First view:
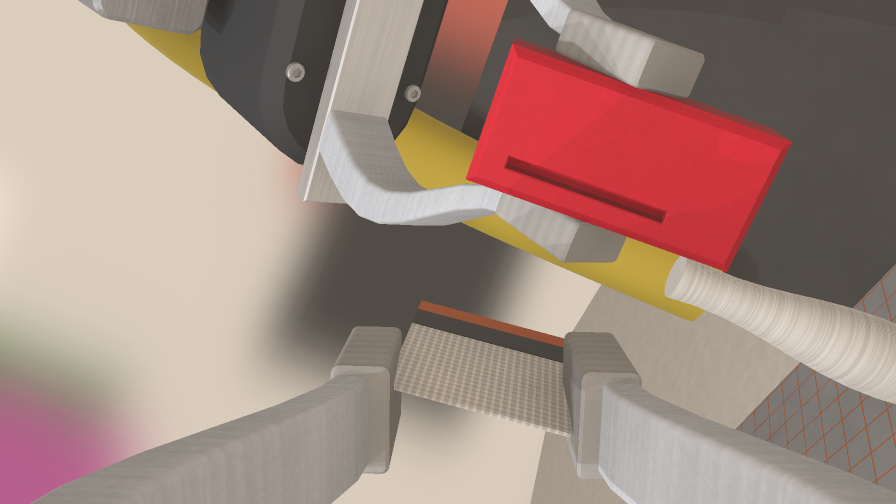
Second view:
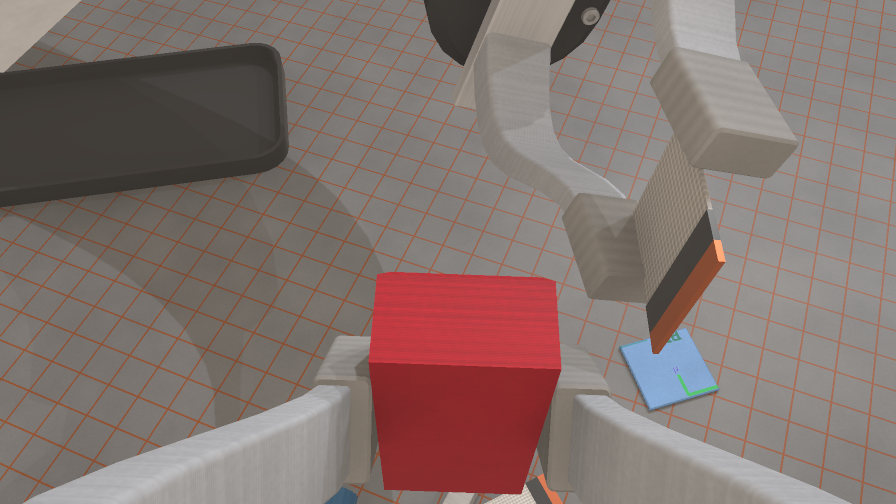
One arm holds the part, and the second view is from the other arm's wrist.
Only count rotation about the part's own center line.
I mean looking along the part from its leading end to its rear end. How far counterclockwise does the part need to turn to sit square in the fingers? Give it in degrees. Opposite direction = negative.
-12.1
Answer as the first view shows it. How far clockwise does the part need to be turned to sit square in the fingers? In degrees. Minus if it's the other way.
-12.1
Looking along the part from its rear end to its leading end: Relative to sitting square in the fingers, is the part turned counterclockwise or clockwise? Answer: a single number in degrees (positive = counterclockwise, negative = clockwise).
-12.1
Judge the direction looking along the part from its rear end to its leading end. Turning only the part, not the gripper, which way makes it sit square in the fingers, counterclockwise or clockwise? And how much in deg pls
Counterclockwise, 12.1°
